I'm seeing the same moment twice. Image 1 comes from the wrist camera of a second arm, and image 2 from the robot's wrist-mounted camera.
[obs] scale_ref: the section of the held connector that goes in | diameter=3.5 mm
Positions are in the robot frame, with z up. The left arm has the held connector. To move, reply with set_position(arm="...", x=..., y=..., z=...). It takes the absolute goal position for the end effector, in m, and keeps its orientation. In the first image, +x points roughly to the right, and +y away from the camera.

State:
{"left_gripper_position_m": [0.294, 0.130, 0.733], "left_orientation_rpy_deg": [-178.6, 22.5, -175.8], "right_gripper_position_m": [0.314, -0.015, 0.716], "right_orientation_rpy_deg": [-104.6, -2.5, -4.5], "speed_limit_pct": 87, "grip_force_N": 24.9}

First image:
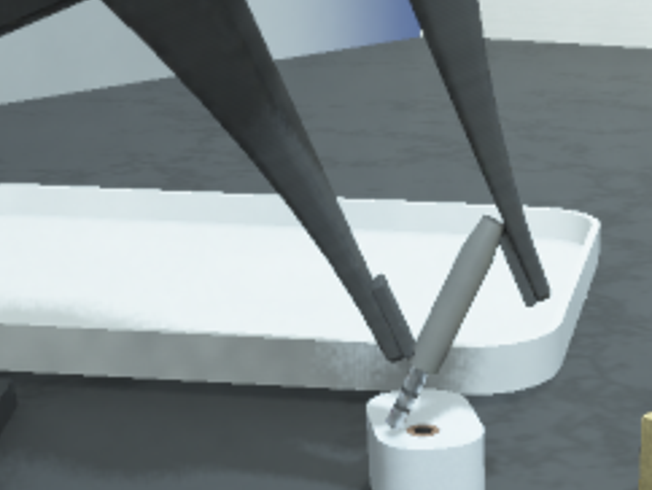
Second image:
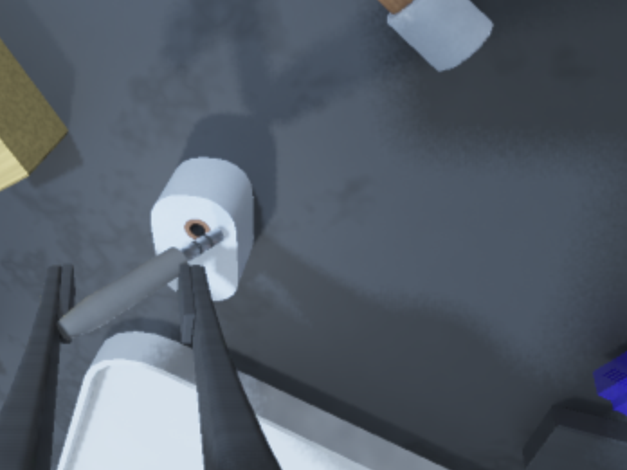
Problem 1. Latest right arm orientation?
[-104.6, -2.5, -4.5]
